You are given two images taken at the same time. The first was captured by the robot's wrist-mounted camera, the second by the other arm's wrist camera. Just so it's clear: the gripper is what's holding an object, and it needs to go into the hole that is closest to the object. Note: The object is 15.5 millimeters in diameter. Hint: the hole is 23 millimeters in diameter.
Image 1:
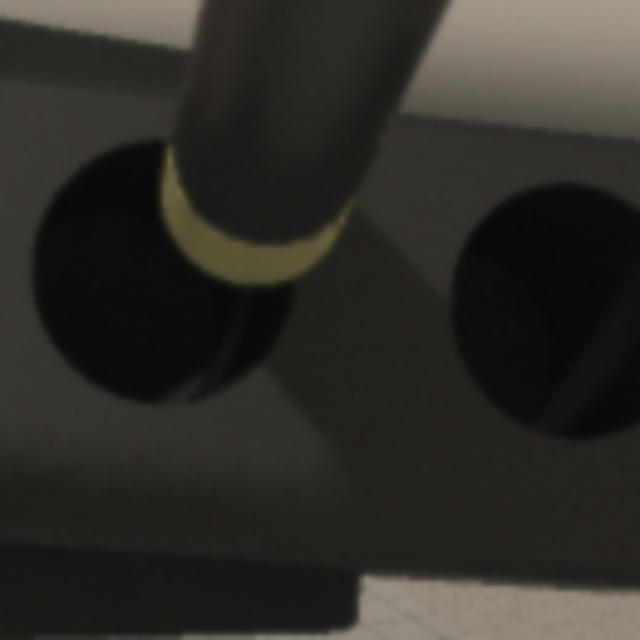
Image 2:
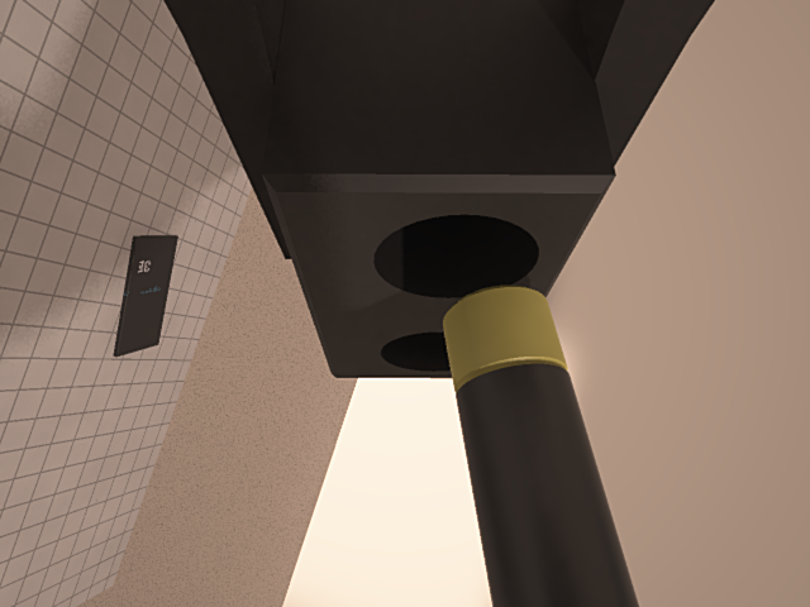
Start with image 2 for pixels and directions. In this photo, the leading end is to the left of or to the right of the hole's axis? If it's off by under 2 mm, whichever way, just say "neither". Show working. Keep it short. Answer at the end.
Leading end at (493, 310), hole at (455, 262)
Gap along the axis ≈ 4.5 mm
Pushed straight in, it lands at (491, 283)
Its miss has a component of 34.6 px to the right
Scale that way ≈ 6.93 px/mm
Offset = 34.6 / 6.93 = 5.0 mm
Answer: Right

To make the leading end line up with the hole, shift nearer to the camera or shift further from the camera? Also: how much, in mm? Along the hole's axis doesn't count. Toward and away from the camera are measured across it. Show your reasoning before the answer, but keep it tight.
Leading end at (493, 310), hole at (455, 262)
Gap along the axis ≈ 4.5 mm
Pushed straight in, it lands at (491, 283)
Its miss has a component of 24.0 px further from the camera
Scale that way ≈ 3.29 px/mm
Offset = 24.0 / 3.29 = 7.3 mm
Answer: Nearer, 7.3 mm

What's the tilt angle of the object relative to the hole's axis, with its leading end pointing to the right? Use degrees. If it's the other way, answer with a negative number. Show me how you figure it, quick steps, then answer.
Leading end at (493, 310)
30 mm back along its center line: (544, 526)
If it were straight, that would be at (512, 531)
The difference has a component of 31.8 px to the right
At about 8.46 px/mm, that's 31.8 / 8.46 = 3.8 mm
Its tail end leans asin(3.8 / 30) = 7° that way, so its leading end points to the left
Answer: -7

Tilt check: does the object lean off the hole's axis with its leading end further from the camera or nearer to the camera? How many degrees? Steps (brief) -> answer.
If it were straight, the object would be seen about 65° from end-on
It's seen about 61° from end-on
Its tail end leans 65 - 61 = 4° nearer to the camera, so its leading end points further from the camera
Answer: Further, 4°
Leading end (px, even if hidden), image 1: (253, 198)
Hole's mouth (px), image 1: (165, 270)
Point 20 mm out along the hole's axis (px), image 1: (204, 233)
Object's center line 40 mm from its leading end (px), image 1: (312, 26)
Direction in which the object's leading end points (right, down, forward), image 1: [-0.13, 0.38, 0.92]
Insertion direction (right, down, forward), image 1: [-0.22, 0.26, 0.94]
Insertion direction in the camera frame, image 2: [0.00, -0.90, 0.43]
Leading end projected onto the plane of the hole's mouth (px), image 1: (243, 207)
